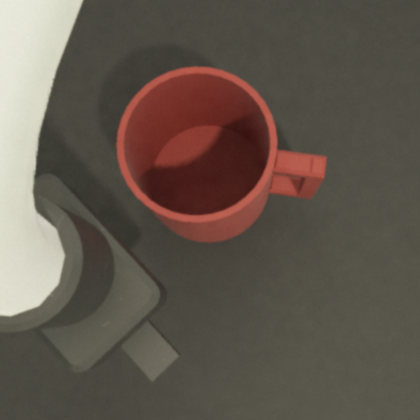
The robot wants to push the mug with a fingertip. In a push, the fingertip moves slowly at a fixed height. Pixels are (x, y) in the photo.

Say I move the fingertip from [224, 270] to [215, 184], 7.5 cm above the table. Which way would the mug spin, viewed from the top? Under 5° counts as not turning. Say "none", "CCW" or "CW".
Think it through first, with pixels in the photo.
In the photo, it goes mostly up.
The center of mass is at [214, 168]. Projected to the push's height, it's at [211, 156].
The push's line passes through the center of mass.
Pushing up, through the center of mass, slides it with almost no turn.
Answer: none
